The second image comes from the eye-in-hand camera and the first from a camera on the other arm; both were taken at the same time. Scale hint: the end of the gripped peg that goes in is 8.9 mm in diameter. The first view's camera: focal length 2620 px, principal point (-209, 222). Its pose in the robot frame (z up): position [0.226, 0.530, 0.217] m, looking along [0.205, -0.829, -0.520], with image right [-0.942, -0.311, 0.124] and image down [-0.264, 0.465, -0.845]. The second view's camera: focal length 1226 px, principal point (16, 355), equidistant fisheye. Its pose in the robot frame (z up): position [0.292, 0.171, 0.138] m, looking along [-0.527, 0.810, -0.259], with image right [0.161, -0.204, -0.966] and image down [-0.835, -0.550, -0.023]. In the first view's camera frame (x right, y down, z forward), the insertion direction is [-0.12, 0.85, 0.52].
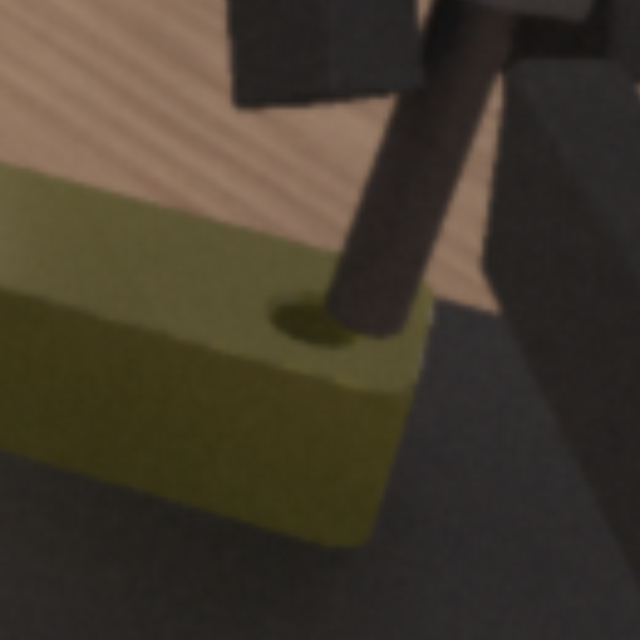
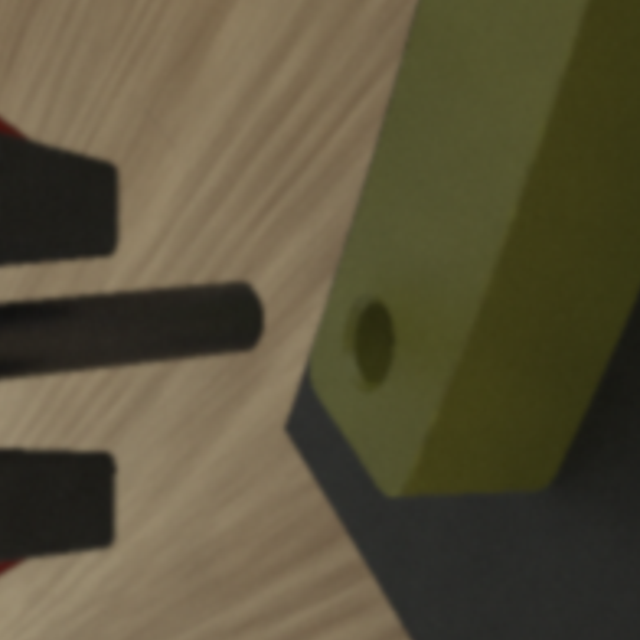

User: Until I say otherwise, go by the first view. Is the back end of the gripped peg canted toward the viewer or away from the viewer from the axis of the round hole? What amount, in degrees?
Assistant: 8° away
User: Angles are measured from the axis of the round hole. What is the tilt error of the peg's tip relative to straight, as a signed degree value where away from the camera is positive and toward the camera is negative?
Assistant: -8°
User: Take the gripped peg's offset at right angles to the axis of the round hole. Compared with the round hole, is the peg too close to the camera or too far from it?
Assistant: Too close
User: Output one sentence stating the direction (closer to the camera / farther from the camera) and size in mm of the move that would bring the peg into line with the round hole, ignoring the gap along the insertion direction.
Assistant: Move it 12.9 mm farther from the camera.
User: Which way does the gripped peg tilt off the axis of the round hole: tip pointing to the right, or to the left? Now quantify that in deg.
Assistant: 4° left
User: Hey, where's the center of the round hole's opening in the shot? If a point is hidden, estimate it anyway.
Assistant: (315, 318)
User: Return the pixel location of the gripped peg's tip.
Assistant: (361, 320)
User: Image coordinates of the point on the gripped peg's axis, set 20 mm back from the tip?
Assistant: (423, 150)
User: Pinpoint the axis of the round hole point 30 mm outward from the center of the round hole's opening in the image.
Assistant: (380, 83)
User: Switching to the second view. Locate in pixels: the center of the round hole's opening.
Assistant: (367, 342)
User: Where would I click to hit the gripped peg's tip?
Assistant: (249, 315)
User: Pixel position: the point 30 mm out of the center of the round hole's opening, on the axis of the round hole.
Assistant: (125, 334)
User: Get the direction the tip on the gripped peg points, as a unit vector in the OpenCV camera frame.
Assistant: [0.94, -0.10, 0.33]
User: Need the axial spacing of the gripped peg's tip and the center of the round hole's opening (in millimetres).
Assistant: 9.0
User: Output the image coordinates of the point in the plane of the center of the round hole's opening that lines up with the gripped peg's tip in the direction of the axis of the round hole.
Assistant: (313, 318)
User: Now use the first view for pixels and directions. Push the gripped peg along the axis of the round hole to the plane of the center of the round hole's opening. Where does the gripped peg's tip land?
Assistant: (341, 390)
